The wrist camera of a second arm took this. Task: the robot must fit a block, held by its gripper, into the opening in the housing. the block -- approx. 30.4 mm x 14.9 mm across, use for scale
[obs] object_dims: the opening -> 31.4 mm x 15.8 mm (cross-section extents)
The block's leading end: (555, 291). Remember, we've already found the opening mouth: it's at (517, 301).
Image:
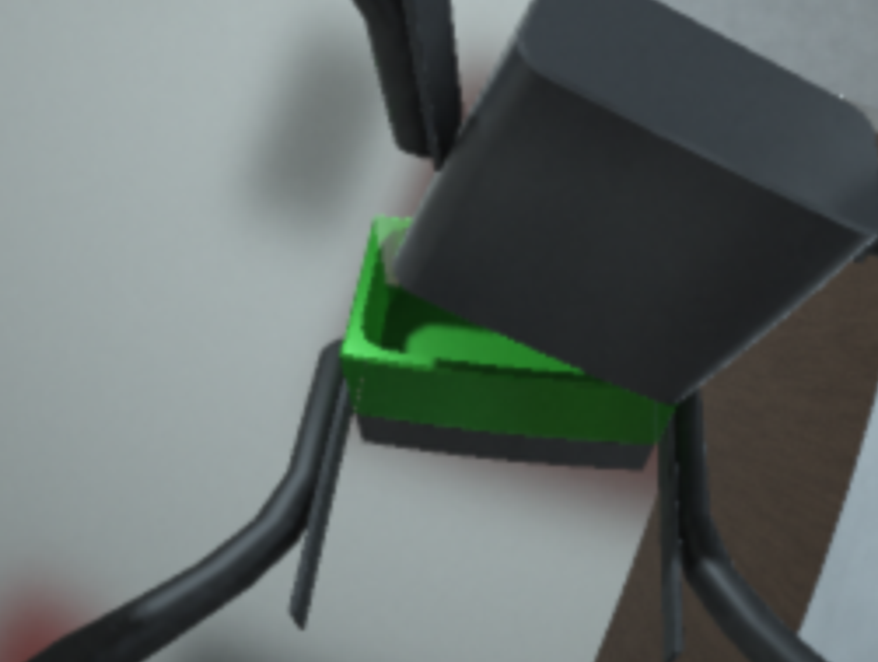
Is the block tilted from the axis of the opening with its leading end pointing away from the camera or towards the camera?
Towards
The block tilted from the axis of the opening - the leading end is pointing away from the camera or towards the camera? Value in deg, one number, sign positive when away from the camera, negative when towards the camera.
-2.1
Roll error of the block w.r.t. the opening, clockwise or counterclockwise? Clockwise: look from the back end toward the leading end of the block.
Clockwise
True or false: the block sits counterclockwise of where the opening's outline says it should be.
False.
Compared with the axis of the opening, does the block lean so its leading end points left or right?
Left
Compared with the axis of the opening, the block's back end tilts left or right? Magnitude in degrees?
19.3° right
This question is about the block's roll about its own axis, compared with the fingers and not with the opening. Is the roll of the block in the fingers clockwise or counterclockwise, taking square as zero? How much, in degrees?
0.5° counterclockwise
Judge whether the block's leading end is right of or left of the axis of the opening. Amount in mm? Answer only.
4 mm right
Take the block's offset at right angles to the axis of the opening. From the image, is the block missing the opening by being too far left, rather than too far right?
No
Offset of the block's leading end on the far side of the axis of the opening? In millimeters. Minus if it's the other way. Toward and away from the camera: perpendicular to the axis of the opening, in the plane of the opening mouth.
-3
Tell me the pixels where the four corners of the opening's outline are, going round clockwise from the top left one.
(383, 224), (664, 253), (668, 378), (355, 346)
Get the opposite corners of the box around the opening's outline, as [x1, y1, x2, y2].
[355, 224, 668, 378]
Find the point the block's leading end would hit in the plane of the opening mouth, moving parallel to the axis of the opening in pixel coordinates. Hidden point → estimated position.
(548, 330)
